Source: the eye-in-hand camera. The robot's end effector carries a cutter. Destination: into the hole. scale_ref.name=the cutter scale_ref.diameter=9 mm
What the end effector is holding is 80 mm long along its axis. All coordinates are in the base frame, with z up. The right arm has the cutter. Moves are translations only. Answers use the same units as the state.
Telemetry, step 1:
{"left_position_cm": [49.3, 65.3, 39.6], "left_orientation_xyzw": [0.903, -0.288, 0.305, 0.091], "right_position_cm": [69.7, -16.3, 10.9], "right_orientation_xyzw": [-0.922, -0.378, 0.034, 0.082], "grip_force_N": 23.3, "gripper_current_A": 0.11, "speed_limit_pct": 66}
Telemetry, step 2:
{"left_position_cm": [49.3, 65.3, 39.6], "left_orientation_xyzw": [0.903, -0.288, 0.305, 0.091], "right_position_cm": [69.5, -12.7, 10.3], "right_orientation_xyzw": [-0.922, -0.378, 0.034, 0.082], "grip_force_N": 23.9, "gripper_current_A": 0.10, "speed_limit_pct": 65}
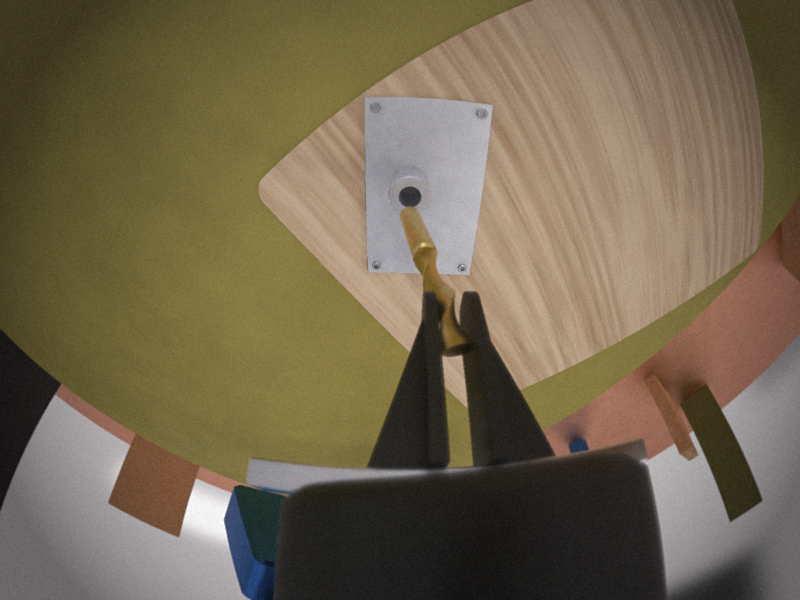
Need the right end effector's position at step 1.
[69.7, -16.3, 10.9]
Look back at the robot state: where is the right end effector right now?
[69.5, -12.7, 10.3]
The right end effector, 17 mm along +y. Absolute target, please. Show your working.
Now at [69.5, -12.7, 10.3]
Move by [0.0, 1.7, 0.0]
x: 69.5 + 0.0 = 69.5
y: -12.7 + 1.7 = -11.0
z: 10.3 + 0.0 = 10.3
Answer: [69.5, -11.0, 10.3]
